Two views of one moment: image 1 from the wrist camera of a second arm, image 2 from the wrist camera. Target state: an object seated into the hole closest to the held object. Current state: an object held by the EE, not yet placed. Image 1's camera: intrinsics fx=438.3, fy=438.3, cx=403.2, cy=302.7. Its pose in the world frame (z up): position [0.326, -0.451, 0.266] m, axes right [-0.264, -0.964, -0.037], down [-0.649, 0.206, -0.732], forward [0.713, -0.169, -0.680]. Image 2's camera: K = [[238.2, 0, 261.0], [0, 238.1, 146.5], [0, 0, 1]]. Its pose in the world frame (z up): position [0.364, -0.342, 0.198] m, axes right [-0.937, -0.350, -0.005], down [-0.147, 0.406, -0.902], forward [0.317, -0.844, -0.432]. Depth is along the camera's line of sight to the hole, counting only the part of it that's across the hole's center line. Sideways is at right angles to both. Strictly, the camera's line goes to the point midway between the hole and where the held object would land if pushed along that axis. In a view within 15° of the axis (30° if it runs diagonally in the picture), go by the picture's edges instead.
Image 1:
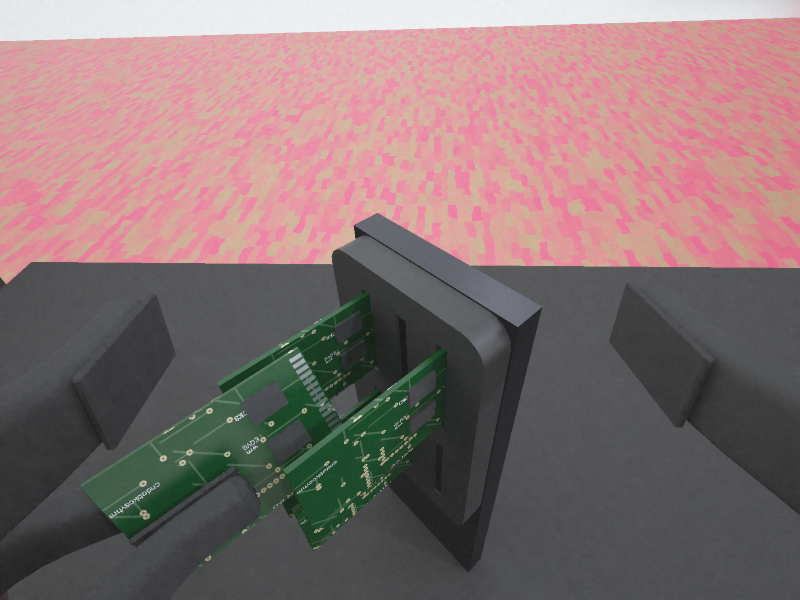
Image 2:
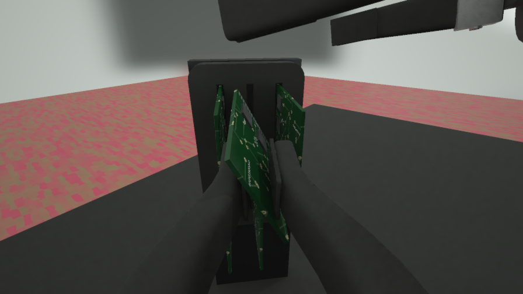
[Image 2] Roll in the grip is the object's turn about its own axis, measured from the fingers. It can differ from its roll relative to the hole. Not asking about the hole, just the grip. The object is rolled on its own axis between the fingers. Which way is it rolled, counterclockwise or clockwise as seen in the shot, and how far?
Counterclockwise, 27°
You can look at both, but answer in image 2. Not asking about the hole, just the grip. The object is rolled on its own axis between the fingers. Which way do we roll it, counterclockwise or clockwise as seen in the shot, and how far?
Clockwise, 27°
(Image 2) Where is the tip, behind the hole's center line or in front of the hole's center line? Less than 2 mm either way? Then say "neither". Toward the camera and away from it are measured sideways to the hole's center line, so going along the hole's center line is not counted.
in front
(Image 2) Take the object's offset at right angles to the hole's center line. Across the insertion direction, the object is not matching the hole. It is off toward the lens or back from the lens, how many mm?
Toward the lens, 6.9 mm.
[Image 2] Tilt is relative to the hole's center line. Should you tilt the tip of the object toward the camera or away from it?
away
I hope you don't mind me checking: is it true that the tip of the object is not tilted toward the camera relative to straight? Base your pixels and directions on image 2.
No
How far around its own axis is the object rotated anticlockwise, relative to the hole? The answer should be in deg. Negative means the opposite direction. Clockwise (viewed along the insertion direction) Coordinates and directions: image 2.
27
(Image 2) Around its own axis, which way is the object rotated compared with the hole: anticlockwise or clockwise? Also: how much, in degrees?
27° anticlockwise
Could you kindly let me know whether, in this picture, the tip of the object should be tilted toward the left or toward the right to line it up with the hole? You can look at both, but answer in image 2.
The tip should be tilted toward the left.
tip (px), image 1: (328, 398)
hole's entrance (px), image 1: (403, 359)
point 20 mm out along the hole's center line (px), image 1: (356, 394)
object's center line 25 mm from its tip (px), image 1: (251, 452)
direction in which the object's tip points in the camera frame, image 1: [0.77, -0.51, 0.38]
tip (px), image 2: (254, 122)
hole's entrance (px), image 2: (250, 116)
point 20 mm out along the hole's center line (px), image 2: (253, 128)
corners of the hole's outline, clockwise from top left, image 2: (247, 84), (253, 84), (254, 145), (249, 145)
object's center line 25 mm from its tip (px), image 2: (256, 147)
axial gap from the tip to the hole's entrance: 29.4 mm
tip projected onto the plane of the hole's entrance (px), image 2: (250, 105)
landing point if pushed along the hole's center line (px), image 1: (401, 345)
